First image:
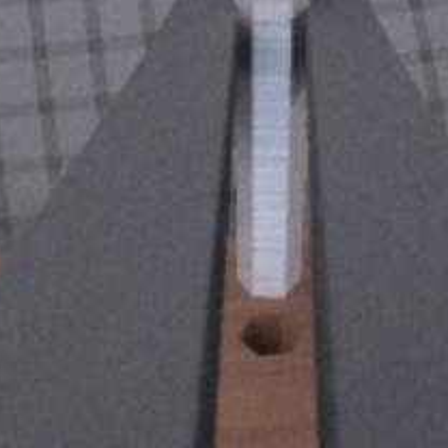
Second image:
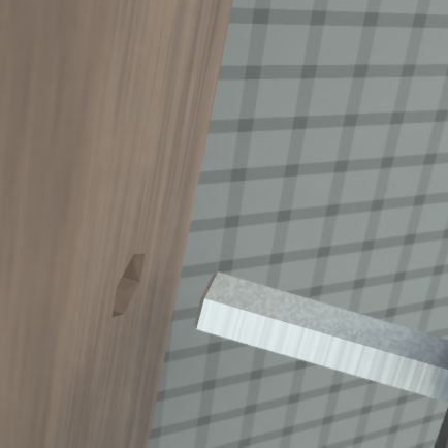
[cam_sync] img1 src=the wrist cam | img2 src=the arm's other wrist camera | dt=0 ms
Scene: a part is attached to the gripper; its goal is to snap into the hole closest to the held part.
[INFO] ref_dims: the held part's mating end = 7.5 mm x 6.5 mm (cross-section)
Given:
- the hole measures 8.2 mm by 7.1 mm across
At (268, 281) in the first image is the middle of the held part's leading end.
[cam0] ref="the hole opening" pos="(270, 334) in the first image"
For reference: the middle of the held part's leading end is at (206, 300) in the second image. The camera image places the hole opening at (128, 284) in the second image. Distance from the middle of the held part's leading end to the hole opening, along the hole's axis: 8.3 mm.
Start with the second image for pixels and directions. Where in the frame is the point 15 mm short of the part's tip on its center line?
(335, 338)
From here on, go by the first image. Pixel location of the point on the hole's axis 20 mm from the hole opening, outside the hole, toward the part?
(272, 213)
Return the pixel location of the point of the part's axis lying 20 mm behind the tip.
(270, 148)
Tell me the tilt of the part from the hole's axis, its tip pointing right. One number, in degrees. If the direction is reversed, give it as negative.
0.1
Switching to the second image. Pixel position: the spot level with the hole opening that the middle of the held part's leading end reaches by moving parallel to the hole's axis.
(132, 279)
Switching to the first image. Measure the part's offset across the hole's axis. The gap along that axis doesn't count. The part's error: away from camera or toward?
Away from the camera.
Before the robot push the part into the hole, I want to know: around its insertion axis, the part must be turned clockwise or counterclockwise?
Counterclockwise
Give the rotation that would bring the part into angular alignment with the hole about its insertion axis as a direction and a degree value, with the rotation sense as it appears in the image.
anticlockwise 10.3 deg
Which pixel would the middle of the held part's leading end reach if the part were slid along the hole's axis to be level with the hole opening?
(268, 329)
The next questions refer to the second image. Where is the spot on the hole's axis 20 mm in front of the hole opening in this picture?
(304, 336)
